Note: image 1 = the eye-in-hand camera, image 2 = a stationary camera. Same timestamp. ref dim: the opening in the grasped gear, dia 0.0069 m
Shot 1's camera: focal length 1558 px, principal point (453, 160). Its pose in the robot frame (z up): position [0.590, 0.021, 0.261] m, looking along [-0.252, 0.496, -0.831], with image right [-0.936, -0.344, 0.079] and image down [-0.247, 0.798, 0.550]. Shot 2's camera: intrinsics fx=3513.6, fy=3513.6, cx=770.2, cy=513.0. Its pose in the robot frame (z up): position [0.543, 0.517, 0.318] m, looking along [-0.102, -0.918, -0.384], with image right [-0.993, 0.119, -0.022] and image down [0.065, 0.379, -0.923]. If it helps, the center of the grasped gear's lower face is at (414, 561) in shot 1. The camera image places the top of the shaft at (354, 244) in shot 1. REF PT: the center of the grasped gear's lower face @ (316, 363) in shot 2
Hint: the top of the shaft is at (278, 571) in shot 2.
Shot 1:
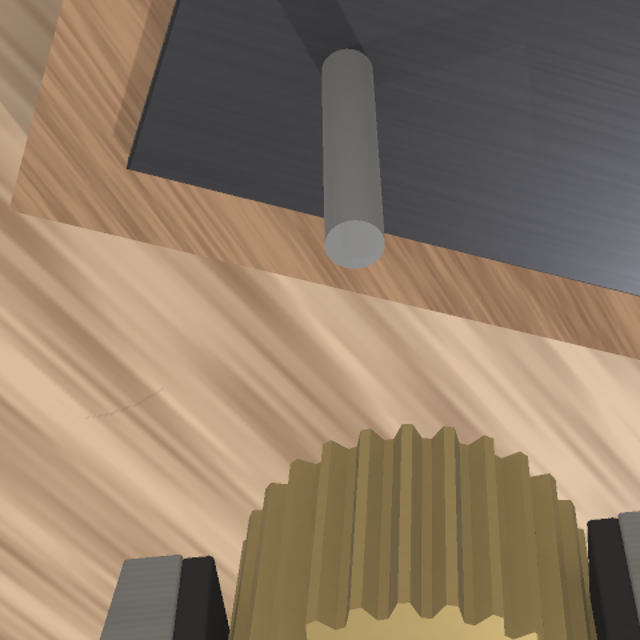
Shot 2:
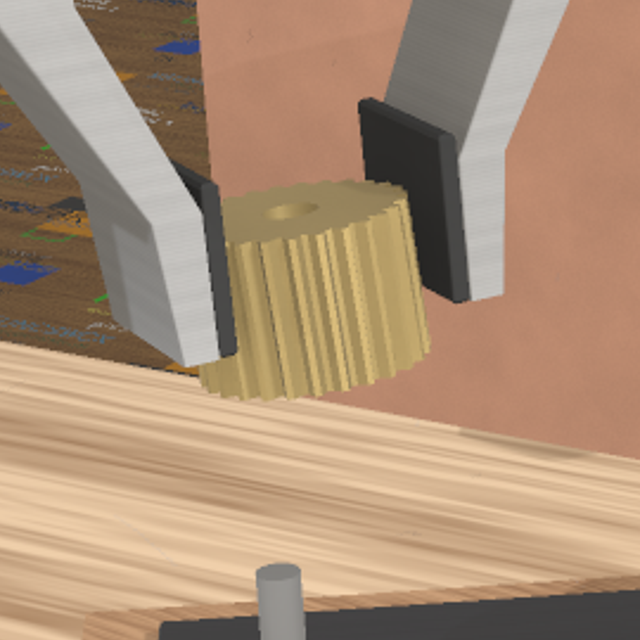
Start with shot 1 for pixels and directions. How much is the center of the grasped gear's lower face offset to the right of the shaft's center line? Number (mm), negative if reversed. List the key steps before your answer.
Leading end at (414, 561), shaft at (354, 244)
Gap along the axis ≈ 30.6 mm
Pushed straight on, it lands at (396, 324)
Its miss has a component of 37.0 px to the right
Scale that way ≈ 10.37 px/mm
Offset = 37.0 / 10.37 = 3.6 mm
So: 3.6

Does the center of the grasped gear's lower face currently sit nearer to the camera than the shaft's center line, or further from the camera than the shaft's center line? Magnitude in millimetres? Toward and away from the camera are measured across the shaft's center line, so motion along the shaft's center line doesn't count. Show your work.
Shot 1: leading end at (414, 561), shaft at (354, 244)
Shot 2: leading end at (316, 363), shaft at (278, 571)
Let g be the gap along the axis, d the offset away from shot 1's camera, and s the offset to the right in shot 1
s ≈ 3.6 mm
In shot 1 it looks 26.2 mm out along the axis: 0.6 g + 0.8 d - 0.02 s = 26.2
In shot 2 it looks 24.9 mm out along the axis: 0.92 g - 0.37 d + 0.13 s = 24.9
Solving: g = 30.5 mm, d = 9.9 mm
So: further, 9.9 mm

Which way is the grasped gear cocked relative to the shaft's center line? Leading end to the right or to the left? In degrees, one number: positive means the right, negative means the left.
4

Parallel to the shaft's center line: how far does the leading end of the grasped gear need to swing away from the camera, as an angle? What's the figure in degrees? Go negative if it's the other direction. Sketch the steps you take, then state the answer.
If it were straight, the grasped gear would be seen about 48° from end-on
It's seen about 43° from end-on
Its back end leans 48 - 43 = 5° nearer to the camera, so its leading end points further from the camera
So: -5
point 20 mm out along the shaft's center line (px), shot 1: (361, 386)
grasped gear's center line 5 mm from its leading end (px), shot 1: (414, 605)
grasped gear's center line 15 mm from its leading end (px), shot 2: (295, 245)
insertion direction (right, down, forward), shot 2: [0.02, 0.92, 0.38]
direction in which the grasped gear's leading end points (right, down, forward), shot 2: [0.12, 0.94, 0.33]
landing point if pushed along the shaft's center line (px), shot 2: (333, 593)

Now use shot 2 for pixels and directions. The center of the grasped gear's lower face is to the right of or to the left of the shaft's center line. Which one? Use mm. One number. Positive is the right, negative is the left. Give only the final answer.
6.7

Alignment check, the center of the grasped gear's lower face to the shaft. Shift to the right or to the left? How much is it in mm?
left, 6.7 mm
